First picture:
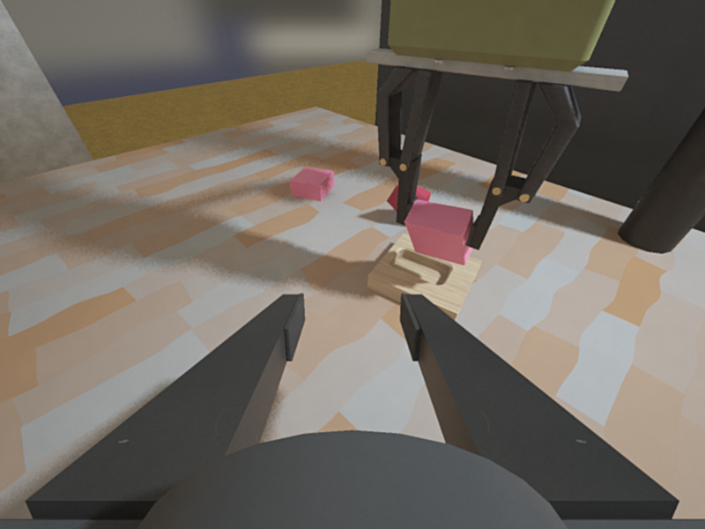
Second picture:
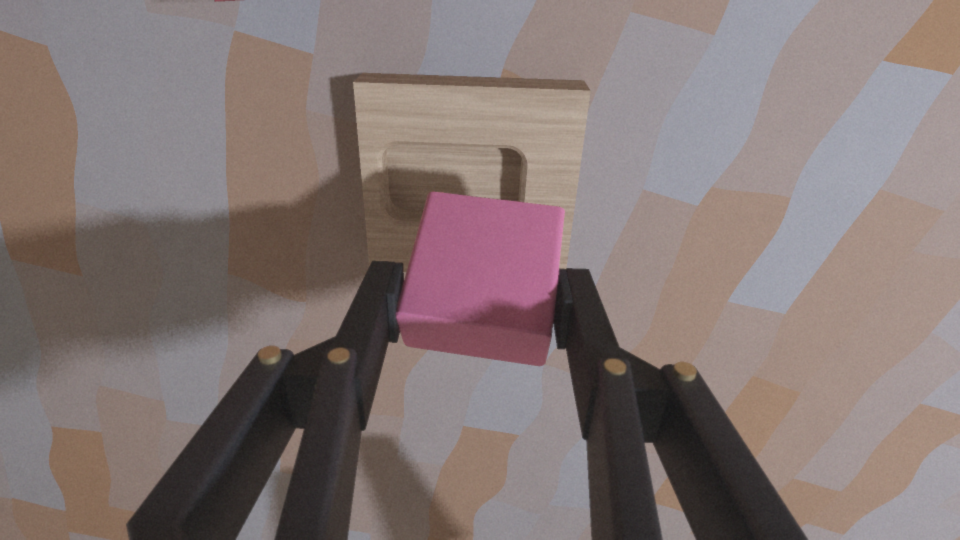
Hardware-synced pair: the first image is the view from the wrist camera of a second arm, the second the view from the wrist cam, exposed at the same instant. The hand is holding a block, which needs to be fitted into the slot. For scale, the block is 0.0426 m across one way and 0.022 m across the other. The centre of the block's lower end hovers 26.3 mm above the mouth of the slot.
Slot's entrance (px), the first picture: x=420, y=264
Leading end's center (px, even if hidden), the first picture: x=443, y=247
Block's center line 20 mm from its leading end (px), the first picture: x=440, y=234
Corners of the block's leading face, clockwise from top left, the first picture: x=424, y=231, x=473, y=243, x=464, y=265, x=414, y=251
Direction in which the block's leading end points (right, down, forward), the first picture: [0.34, 0.45, 0.82]
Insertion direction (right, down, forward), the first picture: [-0.01, 0.74, 0.67]
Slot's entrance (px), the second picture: x=452, y=187
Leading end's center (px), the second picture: x=495, y=219
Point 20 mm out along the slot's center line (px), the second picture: x=448, y=210
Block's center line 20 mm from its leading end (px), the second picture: x=485, y=271
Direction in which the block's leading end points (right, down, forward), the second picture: [0.17, -0.84, 0.51]
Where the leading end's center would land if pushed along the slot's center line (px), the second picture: x=494, y=188
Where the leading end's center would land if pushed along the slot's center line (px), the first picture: x=437, y=271
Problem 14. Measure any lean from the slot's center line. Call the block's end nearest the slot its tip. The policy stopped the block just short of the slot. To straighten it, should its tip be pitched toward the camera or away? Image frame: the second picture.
Its tip should be pitched away from the camera.
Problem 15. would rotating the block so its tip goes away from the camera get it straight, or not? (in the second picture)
yes
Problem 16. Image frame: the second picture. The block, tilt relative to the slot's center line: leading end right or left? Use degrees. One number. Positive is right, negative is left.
+6
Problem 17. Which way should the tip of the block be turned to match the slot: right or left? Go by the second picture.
Left
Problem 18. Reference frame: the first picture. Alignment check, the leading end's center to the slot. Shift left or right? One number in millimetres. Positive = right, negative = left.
-15.3
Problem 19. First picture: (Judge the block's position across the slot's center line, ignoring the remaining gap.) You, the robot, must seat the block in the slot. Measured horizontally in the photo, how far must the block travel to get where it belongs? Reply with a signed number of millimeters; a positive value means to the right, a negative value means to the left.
-15.3 mm
